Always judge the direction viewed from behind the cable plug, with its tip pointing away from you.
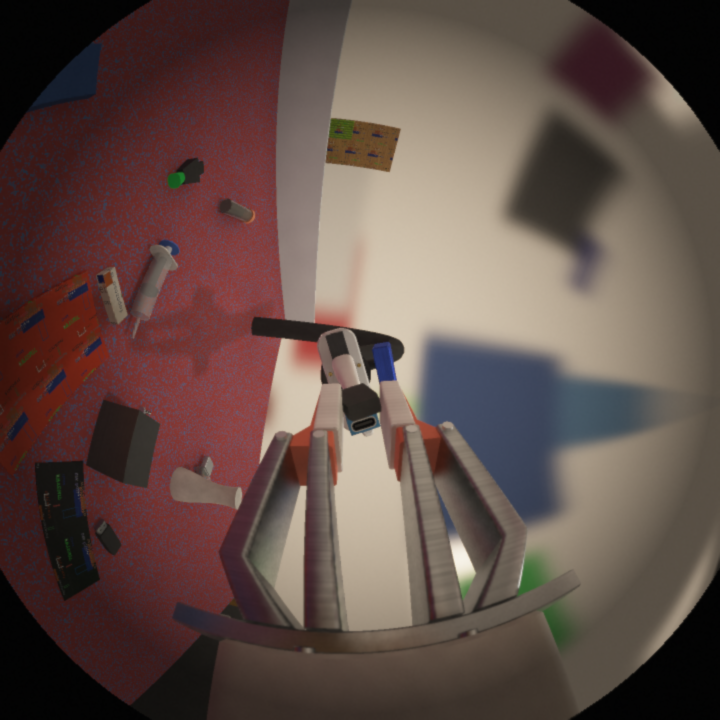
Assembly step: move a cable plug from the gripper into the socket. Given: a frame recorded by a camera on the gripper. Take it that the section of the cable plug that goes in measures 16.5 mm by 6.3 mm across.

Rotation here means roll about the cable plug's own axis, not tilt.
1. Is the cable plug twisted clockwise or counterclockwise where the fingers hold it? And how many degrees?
13 deg counterclockwise
